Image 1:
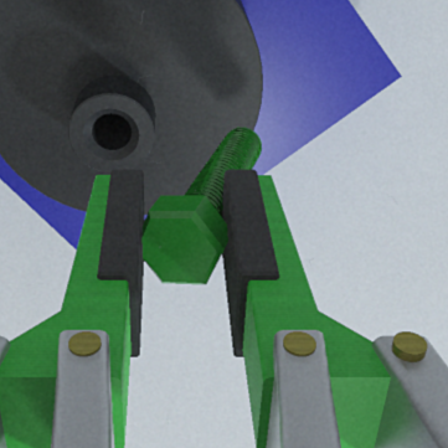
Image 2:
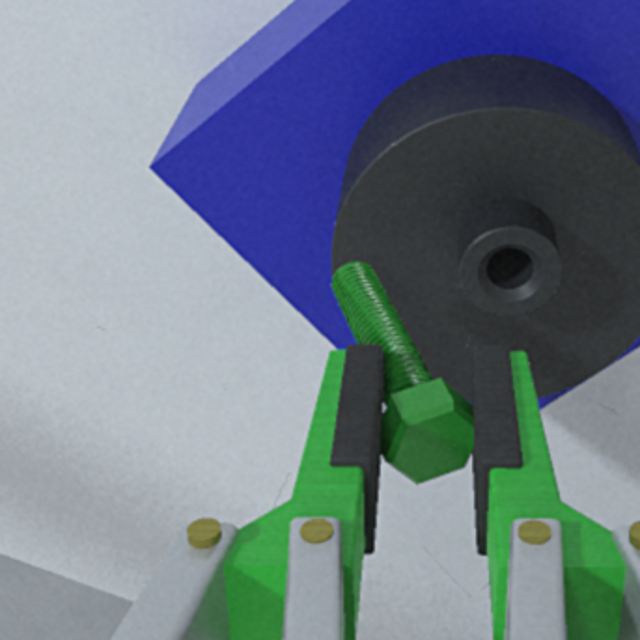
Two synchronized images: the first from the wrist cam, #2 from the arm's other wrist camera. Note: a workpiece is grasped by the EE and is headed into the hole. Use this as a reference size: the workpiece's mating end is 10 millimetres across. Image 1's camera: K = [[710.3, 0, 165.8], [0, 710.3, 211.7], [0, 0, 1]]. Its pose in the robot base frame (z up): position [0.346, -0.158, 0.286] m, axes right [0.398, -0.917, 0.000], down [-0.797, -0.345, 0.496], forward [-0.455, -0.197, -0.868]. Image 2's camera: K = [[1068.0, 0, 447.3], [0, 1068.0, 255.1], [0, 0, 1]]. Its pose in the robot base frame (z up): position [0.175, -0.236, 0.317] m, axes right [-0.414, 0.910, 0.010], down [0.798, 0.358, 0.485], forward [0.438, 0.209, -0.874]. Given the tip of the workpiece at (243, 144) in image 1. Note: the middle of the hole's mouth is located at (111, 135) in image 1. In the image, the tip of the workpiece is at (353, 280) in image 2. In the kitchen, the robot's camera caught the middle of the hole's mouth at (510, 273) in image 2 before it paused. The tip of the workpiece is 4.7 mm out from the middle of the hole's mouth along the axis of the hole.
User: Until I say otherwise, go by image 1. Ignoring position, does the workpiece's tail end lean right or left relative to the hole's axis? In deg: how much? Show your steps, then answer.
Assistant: Tip at (243, 144)
50 mm back along its center line: (184, 238)
If it were straight, that would be at (268, 254)
The difference has a component of 83.3 px left
At about 5.26 px/mm, that's 83.3 / 5.26 = 15.8 mm
Its tail end leans asin(15.8 / 50) = 18° that way, so its tip points right
So: left, 18°
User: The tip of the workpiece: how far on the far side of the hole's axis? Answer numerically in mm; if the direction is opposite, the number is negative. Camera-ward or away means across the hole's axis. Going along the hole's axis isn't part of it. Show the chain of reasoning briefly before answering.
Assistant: Image 1: tip at (243, 144), hole at (111, 135)
Image 2: tip at (353, 280), hole at (510, 273)
Let g be the gap along the axis, d the offset away from image 1's camera, and s the offset to the right in image 1
s ≈ 33.3 mm
In image 1 it looks -3.4 mm out along the axis: 0.41 g + 0.89 d - 0.2 s = -3.4
In image 2 it looks -2.5 mm out along the axis: 0.5 g - 0.86 d - 0.1 s = -2.5
Solving: g = 4.4 mm, d = 1.6 mm
So: +1.6
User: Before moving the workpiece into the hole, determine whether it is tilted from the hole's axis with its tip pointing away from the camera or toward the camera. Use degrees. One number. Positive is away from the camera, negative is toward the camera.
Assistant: +3
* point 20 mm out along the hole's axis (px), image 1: (105, 169)
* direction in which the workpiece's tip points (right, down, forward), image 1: [0.32, -0.44, 0.84]
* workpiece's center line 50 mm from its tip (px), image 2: (427, 429)
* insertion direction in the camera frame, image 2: [-0.01, -0.49, 0.87]
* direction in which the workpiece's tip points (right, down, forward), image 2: [-0.33, -0.49, 0.81]
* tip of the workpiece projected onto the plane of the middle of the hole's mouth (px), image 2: (355, 269)
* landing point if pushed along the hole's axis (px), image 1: (241, 137)
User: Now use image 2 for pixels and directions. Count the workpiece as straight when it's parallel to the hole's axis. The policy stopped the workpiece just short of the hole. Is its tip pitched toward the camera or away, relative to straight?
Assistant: Its tip is pitched toward the camera.
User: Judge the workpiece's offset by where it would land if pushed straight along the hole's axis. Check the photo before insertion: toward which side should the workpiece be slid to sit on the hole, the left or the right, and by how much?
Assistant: The right, 33.4 mm
